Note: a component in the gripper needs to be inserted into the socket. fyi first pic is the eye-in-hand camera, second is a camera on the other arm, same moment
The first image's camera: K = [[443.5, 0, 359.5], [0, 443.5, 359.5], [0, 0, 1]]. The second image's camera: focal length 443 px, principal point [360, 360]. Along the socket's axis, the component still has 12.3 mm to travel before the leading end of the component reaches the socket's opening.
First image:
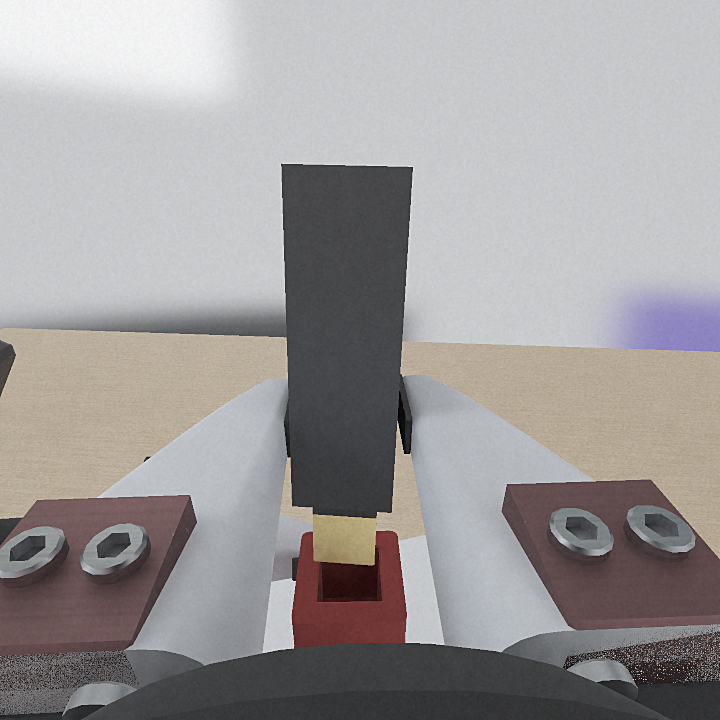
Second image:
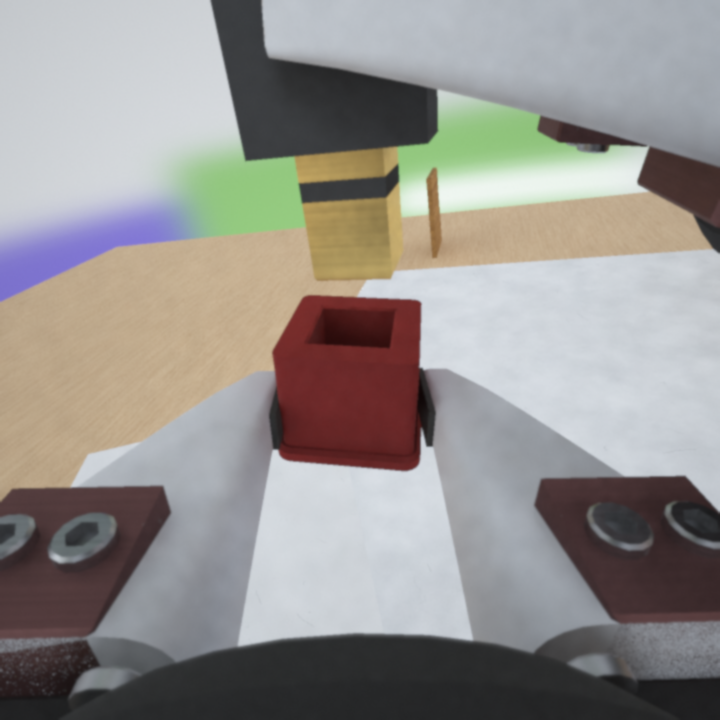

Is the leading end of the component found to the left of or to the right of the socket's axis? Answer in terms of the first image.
left
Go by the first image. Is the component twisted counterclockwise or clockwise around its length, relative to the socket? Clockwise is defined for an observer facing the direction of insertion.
clockwise
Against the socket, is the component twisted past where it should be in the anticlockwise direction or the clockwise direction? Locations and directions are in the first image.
clockwise
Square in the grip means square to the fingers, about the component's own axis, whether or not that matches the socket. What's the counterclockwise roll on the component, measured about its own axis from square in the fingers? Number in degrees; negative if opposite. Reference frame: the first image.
-6
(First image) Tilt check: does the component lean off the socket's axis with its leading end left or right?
left
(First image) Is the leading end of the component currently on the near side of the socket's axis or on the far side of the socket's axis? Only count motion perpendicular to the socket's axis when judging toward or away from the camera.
near side
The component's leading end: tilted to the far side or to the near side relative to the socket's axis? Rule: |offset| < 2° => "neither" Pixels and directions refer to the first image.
near side
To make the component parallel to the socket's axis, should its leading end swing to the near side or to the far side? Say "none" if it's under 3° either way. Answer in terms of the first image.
far side
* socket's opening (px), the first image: [349, 572]
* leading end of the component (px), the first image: [346, 542]
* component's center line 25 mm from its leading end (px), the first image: [348, 450]
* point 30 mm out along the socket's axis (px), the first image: [348, 479]
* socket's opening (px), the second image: [353, 324]
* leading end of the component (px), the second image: [361, 267]
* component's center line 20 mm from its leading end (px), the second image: [348, 146]
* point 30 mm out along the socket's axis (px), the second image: [350, 161]
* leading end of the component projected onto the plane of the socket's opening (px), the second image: [362, 326]
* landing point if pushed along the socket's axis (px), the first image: [347, 578]
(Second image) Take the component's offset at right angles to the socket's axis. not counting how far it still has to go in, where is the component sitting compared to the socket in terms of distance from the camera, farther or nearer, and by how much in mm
nearer, 0.8 mm
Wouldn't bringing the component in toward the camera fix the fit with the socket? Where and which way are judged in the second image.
No
